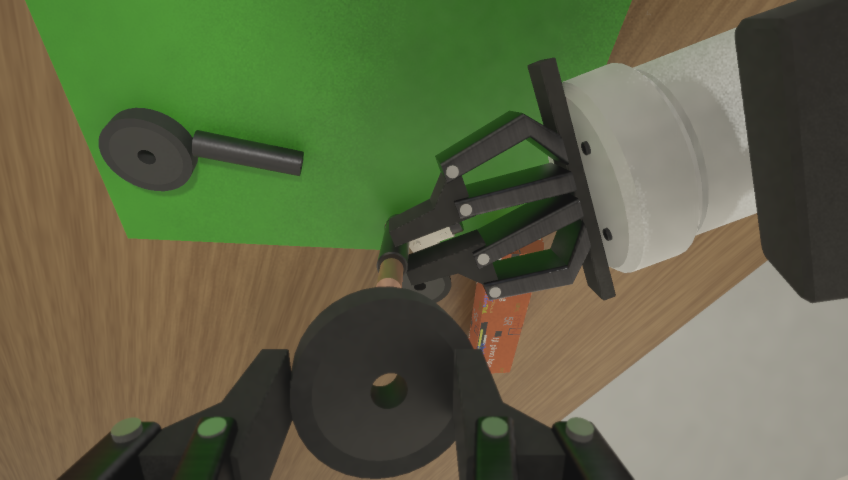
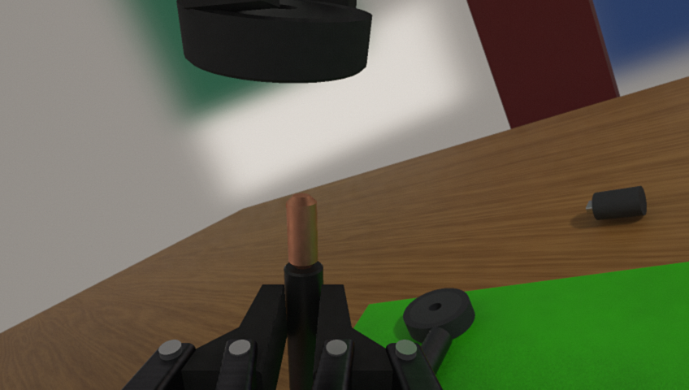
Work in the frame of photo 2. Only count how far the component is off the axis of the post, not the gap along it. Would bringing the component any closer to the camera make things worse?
No

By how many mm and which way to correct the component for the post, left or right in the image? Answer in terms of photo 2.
5 mm right

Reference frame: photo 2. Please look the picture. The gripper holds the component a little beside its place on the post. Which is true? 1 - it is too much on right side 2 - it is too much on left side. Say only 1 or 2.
2

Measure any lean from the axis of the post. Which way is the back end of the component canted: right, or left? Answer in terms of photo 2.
It's canted right.

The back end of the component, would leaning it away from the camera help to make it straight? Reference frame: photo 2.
Yes

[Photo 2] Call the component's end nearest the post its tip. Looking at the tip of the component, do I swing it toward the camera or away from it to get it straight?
Toward
